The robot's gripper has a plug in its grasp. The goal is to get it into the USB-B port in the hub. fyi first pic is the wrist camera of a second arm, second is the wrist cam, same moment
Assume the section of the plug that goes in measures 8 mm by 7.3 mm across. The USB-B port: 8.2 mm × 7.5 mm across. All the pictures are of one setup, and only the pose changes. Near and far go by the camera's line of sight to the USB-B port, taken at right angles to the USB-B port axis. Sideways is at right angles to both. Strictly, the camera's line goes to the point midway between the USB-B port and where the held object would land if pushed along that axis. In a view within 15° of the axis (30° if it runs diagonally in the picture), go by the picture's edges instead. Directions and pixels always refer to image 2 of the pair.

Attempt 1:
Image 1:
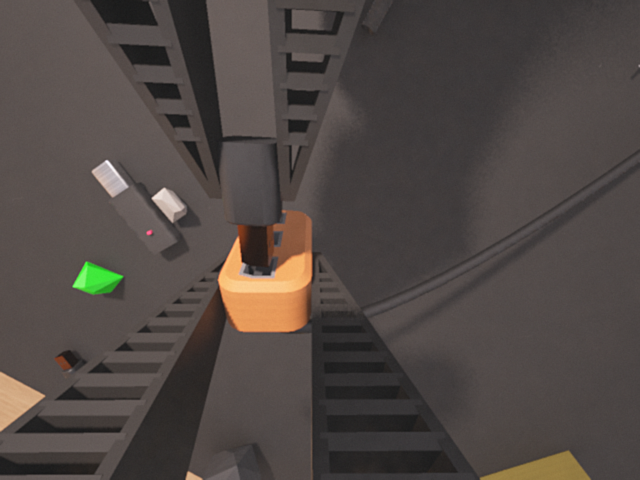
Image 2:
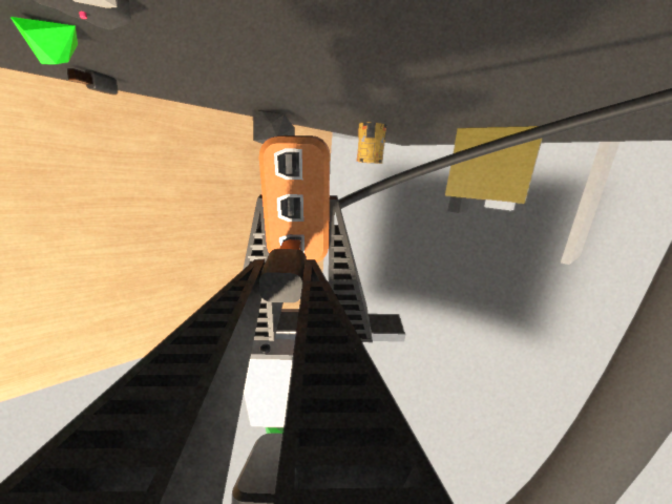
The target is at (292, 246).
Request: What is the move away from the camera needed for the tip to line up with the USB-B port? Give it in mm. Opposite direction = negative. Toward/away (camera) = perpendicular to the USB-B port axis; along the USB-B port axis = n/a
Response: 0.0
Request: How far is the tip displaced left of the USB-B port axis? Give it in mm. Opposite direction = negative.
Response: 0.0
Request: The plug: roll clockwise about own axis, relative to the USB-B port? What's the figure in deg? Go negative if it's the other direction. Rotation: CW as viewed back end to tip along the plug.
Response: 3
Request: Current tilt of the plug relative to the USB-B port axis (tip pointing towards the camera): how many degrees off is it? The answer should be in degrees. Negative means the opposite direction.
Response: -2
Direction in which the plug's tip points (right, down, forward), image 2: [-0.02, -0.41, 0.91]

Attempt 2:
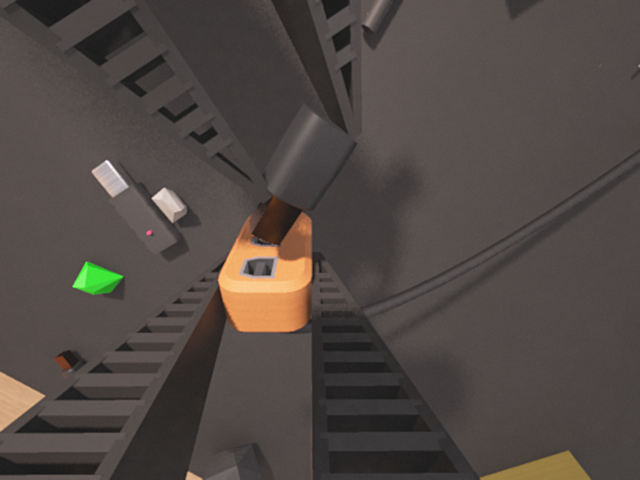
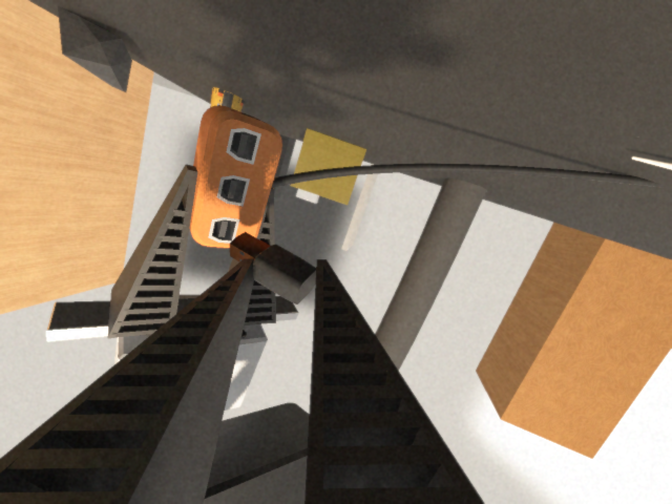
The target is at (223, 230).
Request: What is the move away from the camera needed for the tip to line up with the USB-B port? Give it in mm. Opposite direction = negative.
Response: -1.4
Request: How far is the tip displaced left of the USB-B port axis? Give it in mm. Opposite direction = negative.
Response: -1.5
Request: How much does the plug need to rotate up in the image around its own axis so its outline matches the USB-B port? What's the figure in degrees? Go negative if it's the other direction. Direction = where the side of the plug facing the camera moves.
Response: 17
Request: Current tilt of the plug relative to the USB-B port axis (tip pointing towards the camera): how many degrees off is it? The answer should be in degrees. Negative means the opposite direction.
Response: 21
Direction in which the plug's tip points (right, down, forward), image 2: [-0.85, -0.46, 0.27]

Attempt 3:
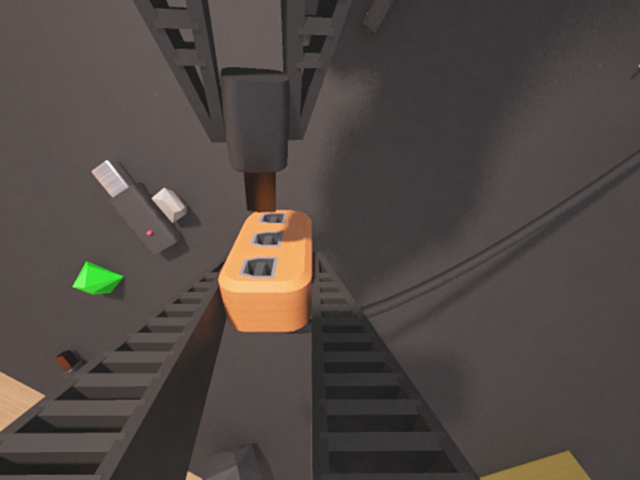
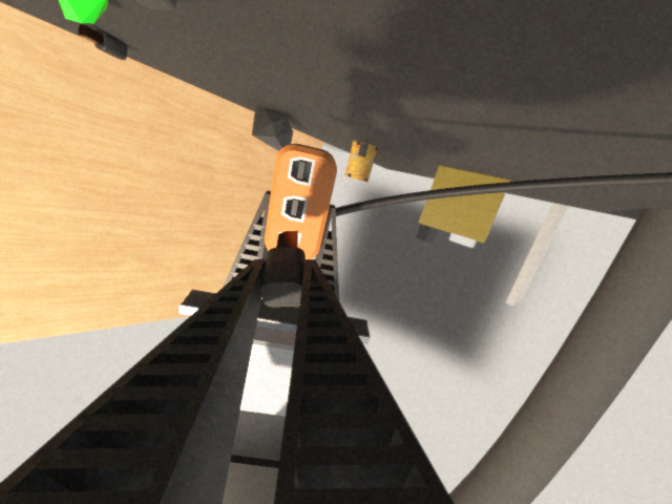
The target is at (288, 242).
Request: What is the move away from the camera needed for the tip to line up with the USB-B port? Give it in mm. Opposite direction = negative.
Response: 7.3
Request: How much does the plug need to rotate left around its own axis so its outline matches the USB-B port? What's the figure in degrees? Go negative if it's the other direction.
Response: -12
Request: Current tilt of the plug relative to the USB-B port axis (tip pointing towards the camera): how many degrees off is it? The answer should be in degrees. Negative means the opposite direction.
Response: 12
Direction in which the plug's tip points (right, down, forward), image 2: [-0.05, -0.61, 0.79]

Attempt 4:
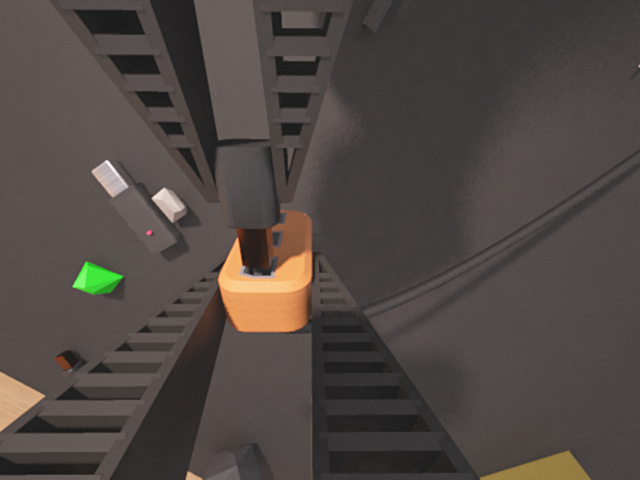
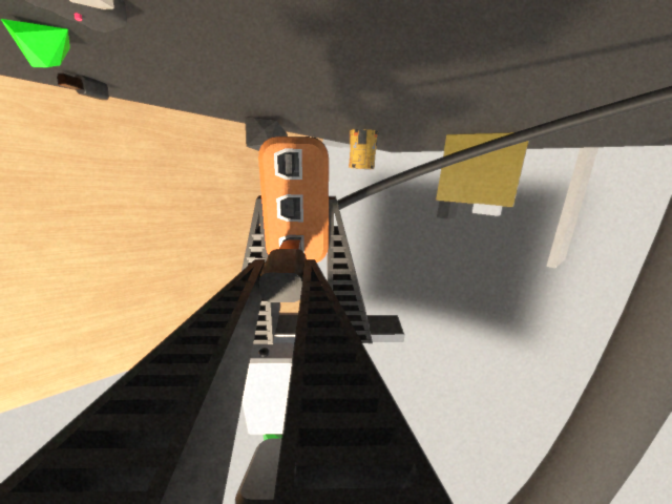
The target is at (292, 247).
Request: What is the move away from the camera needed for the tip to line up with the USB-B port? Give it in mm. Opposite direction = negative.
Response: 0.0
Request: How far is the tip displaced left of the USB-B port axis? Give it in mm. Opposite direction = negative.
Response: 0.0
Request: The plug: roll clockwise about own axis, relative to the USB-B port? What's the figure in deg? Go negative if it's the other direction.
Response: 0
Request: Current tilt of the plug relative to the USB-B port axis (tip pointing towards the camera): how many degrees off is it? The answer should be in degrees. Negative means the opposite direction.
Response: 0
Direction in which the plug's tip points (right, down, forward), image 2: [-0.02, -0.41, 0.91]

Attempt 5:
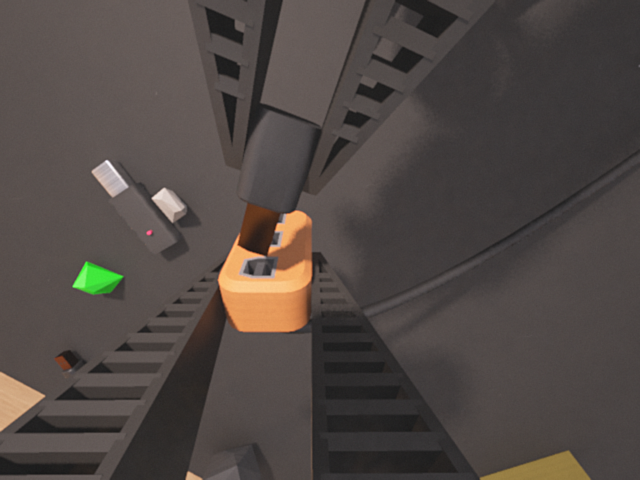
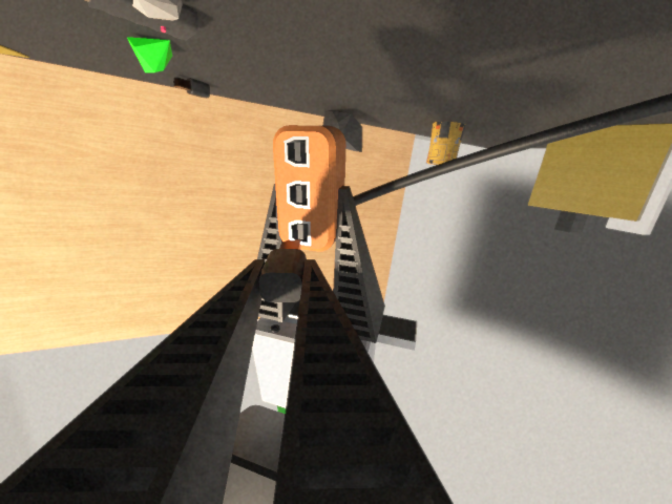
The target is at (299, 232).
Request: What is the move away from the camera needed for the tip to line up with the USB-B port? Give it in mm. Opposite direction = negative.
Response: -2.2
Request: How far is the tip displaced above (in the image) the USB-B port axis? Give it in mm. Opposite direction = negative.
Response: -2.9
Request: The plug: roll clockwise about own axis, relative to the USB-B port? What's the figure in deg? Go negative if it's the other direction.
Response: 0
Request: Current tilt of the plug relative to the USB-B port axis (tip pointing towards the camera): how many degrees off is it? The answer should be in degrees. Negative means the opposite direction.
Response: -15
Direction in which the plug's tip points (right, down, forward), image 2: [-0.02, -0.41, 0.91]
